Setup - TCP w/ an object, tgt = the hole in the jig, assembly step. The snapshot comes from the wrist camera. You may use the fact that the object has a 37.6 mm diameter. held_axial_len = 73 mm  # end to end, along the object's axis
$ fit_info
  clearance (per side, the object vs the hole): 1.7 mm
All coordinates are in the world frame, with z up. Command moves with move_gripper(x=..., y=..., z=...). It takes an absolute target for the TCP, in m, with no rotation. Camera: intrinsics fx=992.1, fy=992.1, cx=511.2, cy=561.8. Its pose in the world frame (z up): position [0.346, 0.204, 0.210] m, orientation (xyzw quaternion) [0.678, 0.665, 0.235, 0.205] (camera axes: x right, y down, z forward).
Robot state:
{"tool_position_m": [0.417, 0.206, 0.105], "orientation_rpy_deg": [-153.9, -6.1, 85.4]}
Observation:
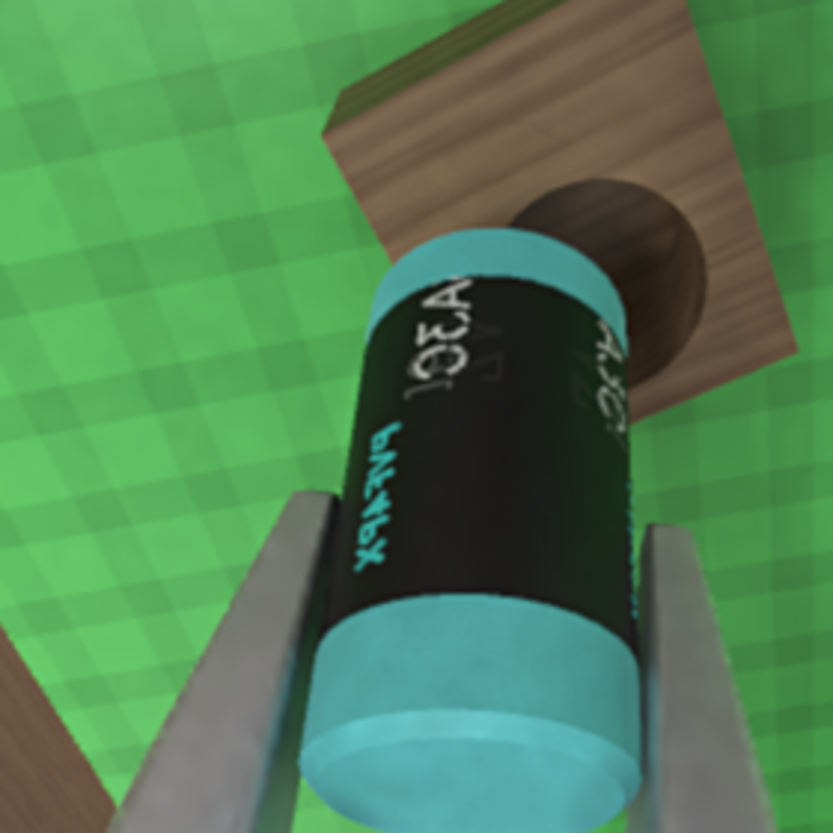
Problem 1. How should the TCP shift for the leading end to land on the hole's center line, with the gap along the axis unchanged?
move_gripper(x=0.426, y=0.225, z=0.105)
